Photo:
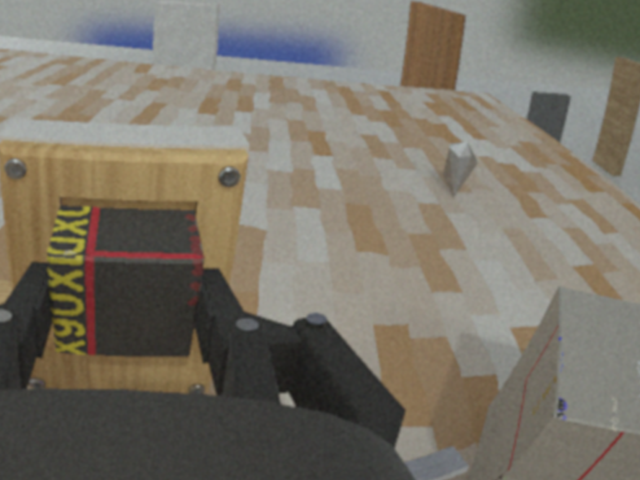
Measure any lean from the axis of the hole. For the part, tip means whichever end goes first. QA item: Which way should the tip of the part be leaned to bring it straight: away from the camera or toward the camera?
The tip should be leaned 2° away from the camera.
